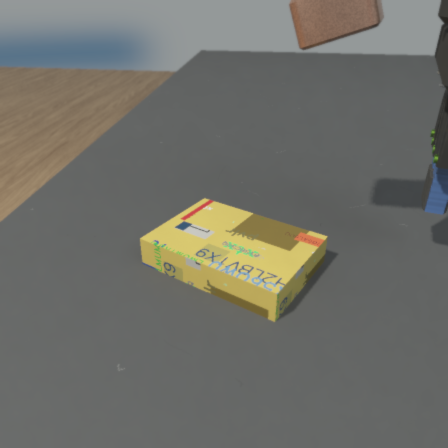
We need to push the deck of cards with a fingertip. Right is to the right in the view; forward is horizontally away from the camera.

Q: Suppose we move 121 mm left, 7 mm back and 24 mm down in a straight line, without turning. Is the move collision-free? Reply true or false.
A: false
